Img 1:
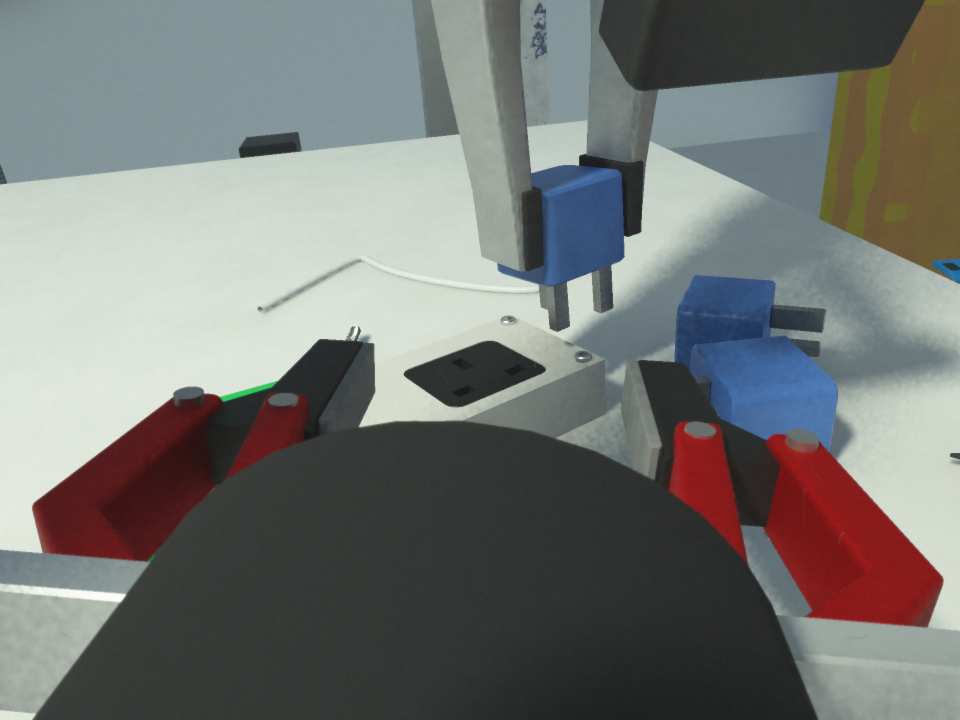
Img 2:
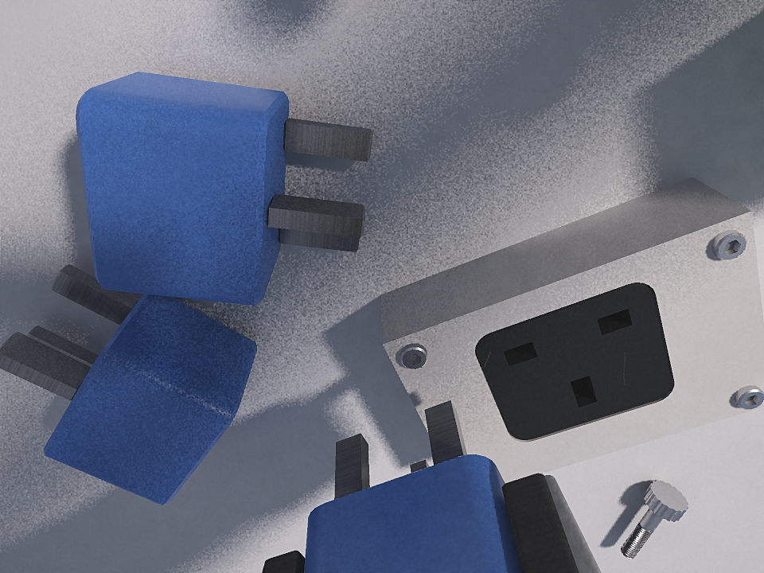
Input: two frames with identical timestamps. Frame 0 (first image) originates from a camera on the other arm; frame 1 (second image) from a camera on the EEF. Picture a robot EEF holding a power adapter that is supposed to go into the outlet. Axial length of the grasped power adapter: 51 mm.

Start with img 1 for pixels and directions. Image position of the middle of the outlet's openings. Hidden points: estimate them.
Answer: [474, 370]

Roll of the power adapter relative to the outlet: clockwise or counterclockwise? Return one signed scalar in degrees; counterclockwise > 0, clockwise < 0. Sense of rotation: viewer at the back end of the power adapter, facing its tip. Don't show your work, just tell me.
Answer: 2

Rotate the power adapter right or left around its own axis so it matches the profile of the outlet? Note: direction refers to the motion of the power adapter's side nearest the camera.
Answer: Left

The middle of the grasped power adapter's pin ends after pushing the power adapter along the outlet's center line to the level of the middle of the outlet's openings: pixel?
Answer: [565, 334]

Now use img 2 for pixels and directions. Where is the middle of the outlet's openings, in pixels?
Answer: [576, 369]

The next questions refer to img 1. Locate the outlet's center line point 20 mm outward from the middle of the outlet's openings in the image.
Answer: [469, 319]

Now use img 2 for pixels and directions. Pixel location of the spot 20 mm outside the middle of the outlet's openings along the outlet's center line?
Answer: [609, 429]

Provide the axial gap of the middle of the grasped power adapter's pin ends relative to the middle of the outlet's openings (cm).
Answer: 0.87

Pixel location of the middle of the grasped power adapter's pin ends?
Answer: [411, 451]

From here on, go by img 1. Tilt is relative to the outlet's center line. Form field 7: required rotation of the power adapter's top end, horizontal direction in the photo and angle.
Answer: Right, 2°

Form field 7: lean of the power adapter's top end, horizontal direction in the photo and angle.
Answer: Left, 2°

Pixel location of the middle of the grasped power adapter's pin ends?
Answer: [564, 313]

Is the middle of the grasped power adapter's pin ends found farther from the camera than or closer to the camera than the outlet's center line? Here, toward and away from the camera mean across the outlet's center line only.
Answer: Farther

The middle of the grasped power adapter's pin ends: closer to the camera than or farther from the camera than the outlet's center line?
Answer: Farther

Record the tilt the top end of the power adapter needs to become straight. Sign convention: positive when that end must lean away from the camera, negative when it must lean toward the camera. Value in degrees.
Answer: -2°

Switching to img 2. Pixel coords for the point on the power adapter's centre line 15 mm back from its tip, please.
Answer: [418, 506]

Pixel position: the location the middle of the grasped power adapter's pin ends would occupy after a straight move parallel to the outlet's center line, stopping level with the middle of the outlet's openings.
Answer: [409, 425]

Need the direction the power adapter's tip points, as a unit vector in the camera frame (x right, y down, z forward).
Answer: [-0.05, -0.50, 0.86]

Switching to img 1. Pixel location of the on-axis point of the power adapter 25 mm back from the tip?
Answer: [559, 249]

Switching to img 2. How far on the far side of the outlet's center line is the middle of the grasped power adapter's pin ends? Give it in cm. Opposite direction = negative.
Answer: 0.41

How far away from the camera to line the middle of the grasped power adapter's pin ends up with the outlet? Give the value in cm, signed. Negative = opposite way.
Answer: -0.41
